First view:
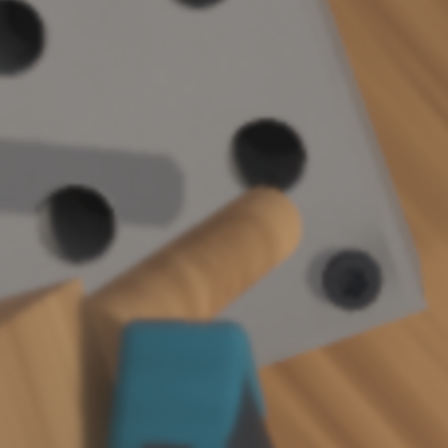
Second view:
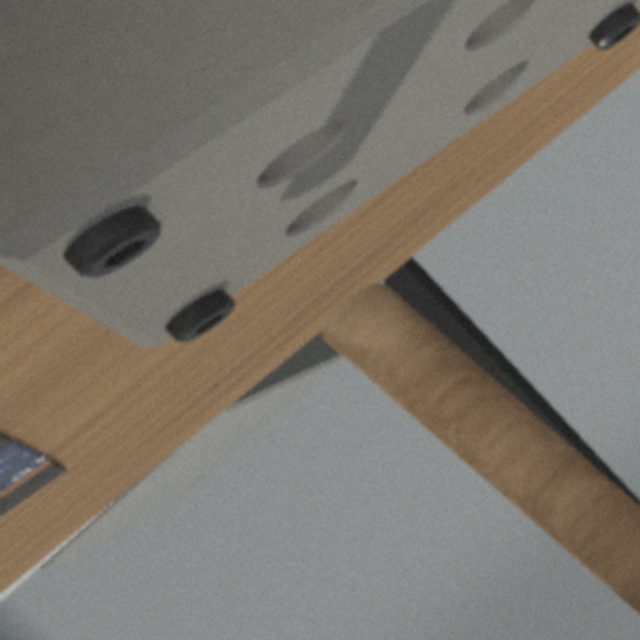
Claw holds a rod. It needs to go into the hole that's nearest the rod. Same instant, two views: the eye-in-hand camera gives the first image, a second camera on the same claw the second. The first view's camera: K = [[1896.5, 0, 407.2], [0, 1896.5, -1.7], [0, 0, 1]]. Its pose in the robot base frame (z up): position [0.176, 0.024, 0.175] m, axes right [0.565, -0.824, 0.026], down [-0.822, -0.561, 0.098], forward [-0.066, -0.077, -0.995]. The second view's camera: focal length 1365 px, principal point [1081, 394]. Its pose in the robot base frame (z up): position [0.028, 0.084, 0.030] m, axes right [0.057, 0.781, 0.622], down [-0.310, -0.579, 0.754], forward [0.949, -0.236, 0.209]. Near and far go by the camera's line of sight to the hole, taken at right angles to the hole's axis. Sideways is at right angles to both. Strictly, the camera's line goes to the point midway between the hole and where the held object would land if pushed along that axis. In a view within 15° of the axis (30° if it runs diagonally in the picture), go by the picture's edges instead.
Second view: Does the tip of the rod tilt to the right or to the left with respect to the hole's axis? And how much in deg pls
Left, 5°
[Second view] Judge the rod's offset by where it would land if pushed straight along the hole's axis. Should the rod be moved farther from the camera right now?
Yes
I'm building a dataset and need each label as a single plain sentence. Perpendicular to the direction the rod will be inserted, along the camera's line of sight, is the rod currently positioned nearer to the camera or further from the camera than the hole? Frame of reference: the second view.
It is positioned nearer to the camera.
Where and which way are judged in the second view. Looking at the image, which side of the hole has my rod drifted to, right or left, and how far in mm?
Left, 4.2 mm
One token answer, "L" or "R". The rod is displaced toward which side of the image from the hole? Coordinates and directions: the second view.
L
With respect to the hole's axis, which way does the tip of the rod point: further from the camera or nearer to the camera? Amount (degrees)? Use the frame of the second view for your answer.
Further, 14°
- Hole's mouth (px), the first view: [266, 157]
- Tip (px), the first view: [264, 225]
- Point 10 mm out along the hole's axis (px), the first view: [260, 178]
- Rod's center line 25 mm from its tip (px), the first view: [165, 298]
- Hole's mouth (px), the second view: [325, 207]
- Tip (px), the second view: [355, 312]
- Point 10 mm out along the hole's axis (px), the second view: [407, 294]
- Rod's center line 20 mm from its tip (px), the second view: [527, 462]
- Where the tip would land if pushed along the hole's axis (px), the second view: [280, 234]
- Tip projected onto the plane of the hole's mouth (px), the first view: [268, 205]
